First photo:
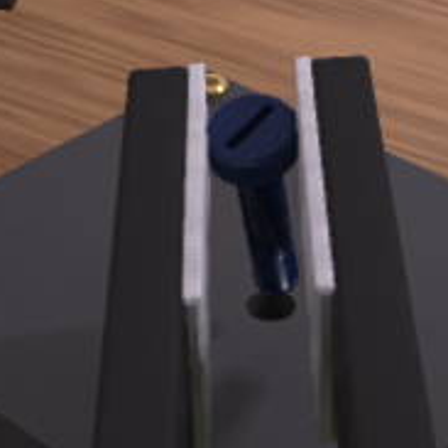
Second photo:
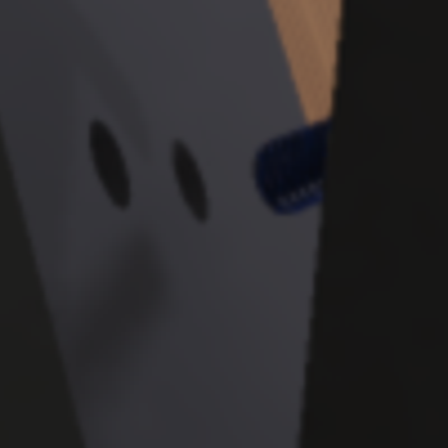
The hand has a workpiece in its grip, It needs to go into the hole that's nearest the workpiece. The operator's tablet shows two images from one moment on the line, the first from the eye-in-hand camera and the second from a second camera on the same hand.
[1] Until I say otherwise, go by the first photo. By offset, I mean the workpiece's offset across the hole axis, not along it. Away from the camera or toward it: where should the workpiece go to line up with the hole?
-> Away from it

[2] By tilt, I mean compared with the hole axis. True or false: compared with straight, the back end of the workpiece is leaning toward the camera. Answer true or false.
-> true

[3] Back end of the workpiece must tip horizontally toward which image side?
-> Right

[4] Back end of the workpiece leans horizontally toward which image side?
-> Left
